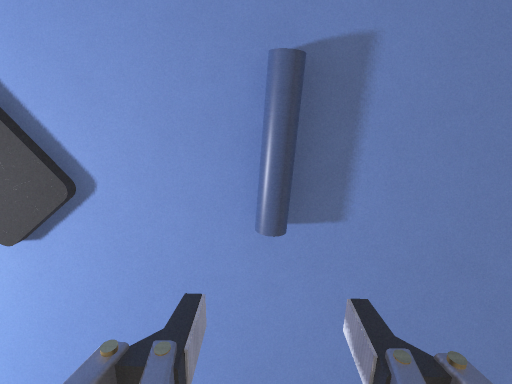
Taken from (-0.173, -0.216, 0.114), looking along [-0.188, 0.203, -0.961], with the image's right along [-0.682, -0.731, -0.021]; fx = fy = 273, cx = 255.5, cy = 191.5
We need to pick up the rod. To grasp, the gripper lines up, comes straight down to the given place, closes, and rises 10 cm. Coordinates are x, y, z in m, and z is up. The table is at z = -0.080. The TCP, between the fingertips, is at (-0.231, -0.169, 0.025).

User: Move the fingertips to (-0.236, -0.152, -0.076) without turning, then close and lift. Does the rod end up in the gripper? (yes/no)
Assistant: no

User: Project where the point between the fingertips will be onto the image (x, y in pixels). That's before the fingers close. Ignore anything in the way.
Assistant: (255, 236)
